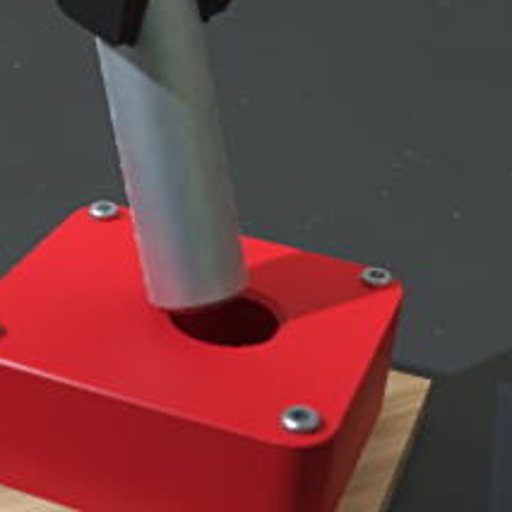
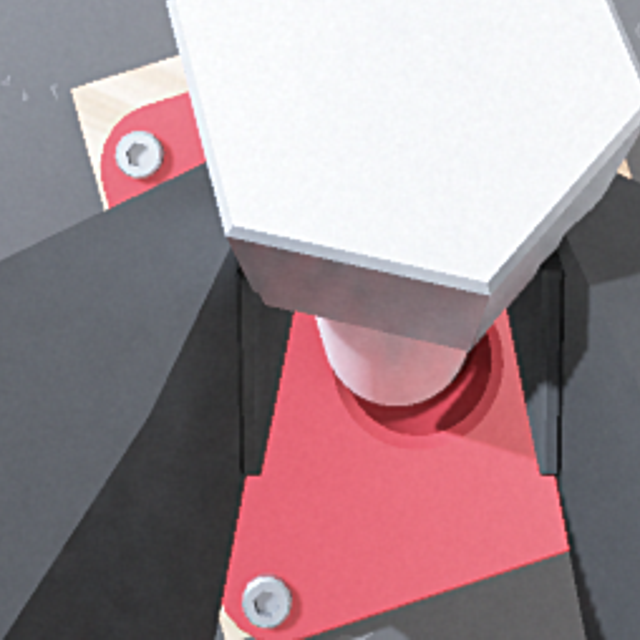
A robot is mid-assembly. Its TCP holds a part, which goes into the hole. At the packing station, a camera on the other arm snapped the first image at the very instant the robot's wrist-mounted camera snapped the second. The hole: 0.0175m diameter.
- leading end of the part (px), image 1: (200, 298)
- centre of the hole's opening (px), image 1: (227, 314)
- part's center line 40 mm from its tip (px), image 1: (153, 58)
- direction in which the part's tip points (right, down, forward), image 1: [0.19, 0.96, 0.22]
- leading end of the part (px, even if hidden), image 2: (396, 330)
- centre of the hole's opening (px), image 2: (418, 361)
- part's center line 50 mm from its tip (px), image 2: (400, 221)
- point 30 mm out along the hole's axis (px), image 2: (422, 429)
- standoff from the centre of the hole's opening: 2.4 mm
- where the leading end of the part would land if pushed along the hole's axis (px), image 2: (396, 327)
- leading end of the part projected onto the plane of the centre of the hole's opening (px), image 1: (199, 311)
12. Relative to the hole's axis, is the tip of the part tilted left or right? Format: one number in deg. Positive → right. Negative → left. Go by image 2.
-0.6
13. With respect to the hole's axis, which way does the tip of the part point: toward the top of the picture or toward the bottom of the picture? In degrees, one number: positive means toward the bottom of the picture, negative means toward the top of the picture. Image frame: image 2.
19.7
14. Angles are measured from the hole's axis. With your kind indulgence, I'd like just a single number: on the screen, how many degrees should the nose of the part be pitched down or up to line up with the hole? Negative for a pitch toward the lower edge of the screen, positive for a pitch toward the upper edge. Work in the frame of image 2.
+19.7°
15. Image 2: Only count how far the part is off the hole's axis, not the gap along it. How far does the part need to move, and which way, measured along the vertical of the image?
3.9 mm toward the bottom
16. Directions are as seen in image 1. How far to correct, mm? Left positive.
-4.6 mm
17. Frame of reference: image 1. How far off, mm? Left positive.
4.6 mm
